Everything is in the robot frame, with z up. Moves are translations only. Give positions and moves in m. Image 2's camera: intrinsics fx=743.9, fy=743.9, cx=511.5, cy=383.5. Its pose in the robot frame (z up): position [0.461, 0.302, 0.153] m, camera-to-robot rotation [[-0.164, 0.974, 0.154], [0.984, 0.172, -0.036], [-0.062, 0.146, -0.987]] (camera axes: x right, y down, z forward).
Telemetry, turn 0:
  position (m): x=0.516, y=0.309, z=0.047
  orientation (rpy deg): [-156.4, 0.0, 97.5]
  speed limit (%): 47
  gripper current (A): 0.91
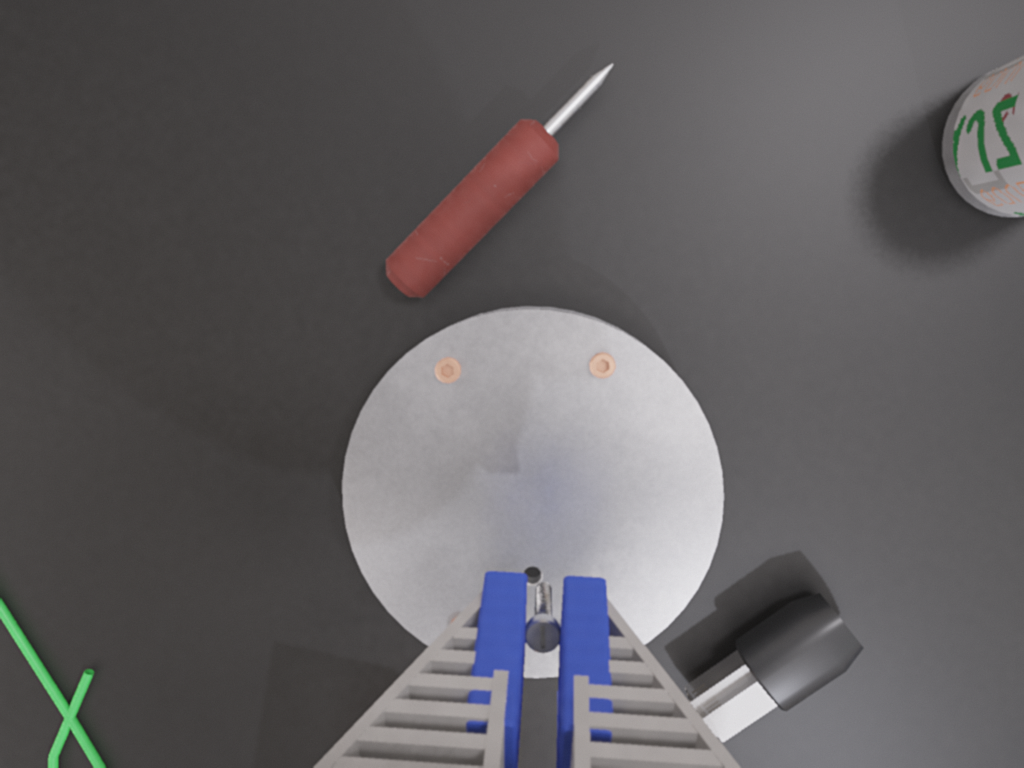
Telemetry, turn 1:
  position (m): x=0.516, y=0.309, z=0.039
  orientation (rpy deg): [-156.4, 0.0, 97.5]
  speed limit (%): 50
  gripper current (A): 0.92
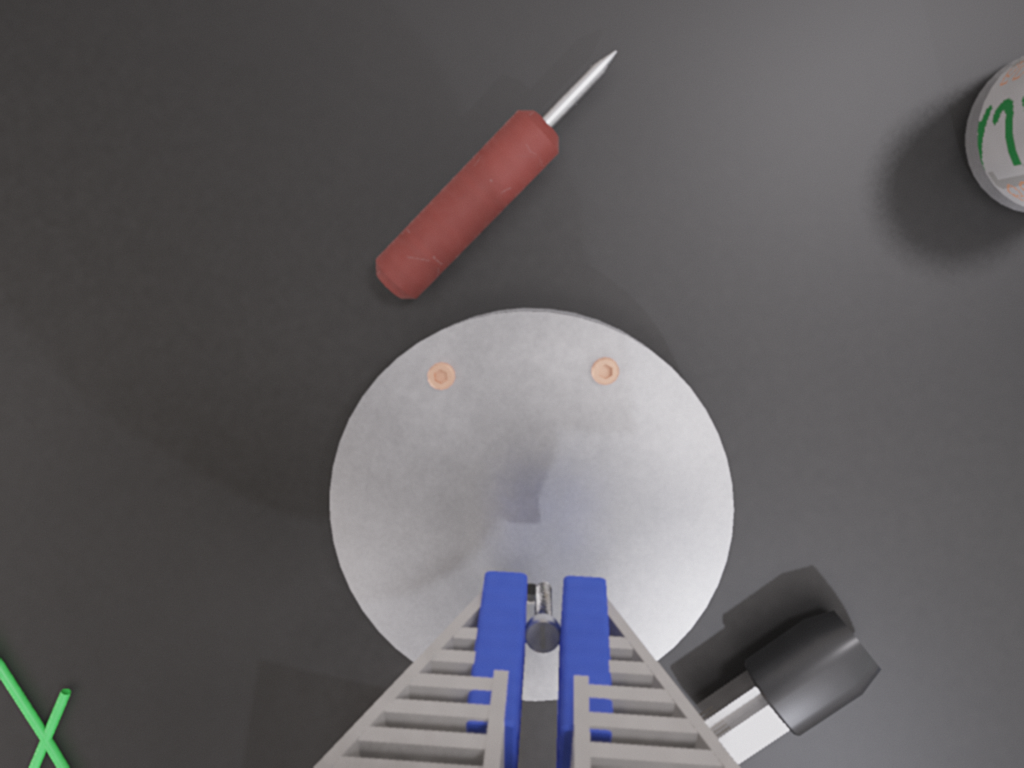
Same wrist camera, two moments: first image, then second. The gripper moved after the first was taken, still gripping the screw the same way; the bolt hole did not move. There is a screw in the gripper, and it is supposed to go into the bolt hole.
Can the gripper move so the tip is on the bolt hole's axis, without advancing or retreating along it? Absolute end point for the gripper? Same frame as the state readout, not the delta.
x=0.522, y=0.307, z=0.039

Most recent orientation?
[-156.4, 0.0, 97.5]

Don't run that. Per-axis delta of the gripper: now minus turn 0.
x=0.000, y=0.000, z=-0.008
